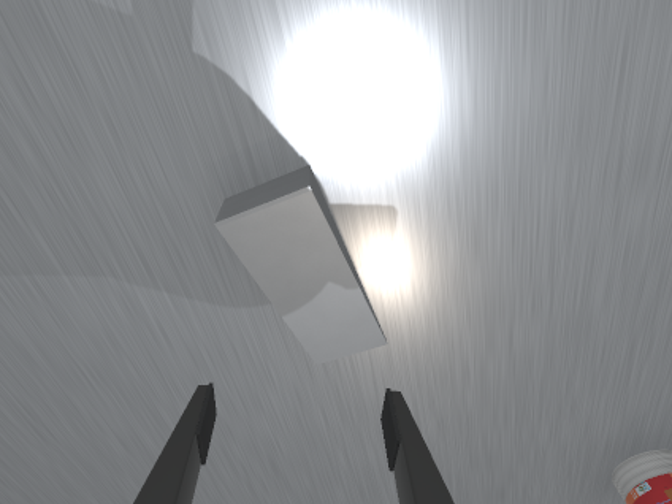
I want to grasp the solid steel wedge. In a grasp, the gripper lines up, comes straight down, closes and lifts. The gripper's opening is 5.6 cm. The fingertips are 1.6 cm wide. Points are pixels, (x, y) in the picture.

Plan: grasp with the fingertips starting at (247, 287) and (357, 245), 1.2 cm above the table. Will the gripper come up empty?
No
